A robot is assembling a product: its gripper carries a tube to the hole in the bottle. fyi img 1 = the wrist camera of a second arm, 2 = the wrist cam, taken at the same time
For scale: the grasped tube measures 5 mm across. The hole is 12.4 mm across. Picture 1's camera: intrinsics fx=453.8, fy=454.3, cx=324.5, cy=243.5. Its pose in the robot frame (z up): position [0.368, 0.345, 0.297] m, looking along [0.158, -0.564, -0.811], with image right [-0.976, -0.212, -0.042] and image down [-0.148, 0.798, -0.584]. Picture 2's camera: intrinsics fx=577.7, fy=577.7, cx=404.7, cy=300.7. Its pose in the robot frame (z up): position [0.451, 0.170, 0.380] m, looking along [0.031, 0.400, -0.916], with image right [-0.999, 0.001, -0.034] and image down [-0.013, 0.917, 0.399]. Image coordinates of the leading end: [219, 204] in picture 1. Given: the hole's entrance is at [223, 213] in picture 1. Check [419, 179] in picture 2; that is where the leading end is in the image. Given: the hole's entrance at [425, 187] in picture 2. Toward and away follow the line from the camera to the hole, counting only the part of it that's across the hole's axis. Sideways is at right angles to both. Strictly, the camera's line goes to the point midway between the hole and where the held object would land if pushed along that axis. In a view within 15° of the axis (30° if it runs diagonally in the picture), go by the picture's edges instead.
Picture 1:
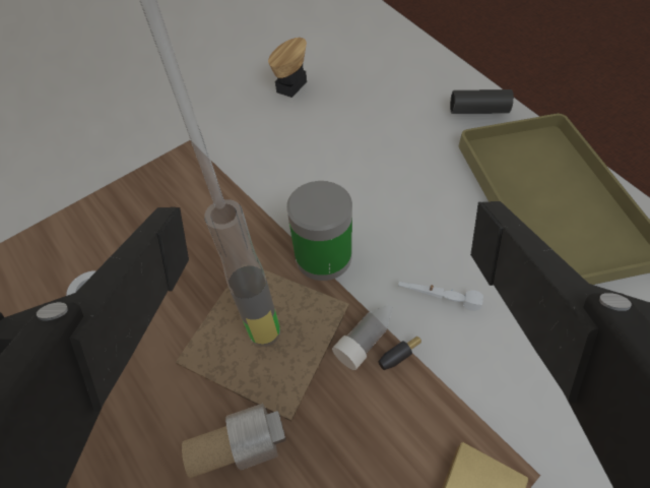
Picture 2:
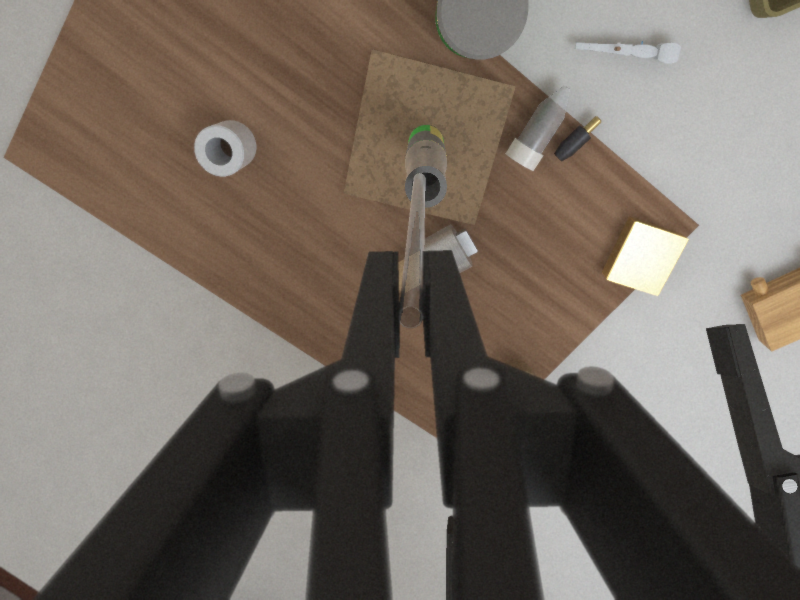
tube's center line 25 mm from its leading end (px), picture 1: [206, 166]
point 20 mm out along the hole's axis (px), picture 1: [213, 184]
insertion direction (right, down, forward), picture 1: [0.04, 0.58, 0.81]
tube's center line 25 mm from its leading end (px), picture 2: [418, 192]
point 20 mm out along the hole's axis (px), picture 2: [425, 198]
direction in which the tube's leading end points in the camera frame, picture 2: [0.04, -0.40, 0.92]
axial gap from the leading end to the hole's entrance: 1.7 mm
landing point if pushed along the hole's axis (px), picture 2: [419, 178]
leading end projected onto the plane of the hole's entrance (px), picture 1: [220, 207]
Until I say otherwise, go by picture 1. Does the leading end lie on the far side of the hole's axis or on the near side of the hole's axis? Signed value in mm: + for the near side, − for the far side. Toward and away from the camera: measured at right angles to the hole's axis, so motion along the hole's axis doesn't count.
-4.6
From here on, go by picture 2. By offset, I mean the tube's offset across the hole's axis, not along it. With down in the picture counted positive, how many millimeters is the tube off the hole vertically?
-3.7 mm
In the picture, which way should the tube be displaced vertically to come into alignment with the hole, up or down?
Down
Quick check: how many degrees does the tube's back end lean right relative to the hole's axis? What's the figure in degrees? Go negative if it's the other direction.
0
